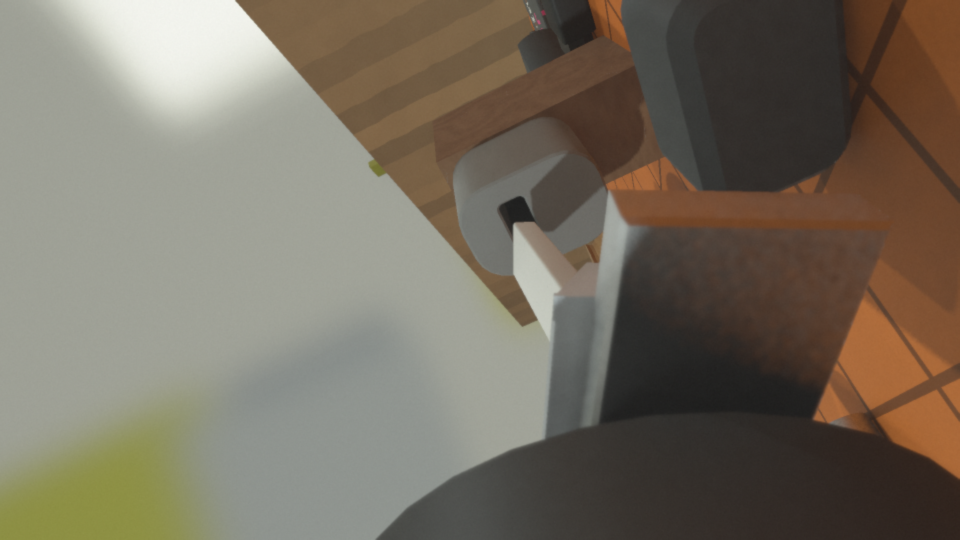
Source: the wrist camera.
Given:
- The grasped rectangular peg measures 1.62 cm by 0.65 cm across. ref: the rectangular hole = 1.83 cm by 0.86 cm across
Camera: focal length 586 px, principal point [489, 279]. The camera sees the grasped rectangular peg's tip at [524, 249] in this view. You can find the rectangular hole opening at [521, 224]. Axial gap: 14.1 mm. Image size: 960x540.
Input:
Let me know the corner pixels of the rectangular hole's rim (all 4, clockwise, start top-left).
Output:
[497, 207], [522, 195], [545, 241], [520, 252]
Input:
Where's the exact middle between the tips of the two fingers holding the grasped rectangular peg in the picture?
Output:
[590, 338]
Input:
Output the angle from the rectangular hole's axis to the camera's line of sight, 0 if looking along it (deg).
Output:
28.1
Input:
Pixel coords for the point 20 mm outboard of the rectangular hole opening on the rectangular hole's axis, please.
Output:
[532, 256]
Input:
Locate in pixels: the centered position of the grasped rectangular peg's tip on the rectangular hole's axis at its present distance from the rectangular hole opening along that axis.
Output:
[529, 246]
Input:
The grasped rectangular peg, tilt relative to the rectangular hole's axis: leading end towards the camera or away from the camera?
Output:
Away
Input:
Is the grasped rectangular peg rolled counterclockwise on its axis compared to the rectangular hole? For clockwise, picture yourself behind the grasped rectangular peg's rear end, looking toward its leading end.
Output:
No
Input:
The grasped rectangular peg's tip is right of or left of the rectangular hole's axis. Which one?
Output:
Left
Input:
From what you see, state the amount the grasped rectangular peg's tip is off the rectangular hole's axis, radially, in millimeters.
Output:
1.7
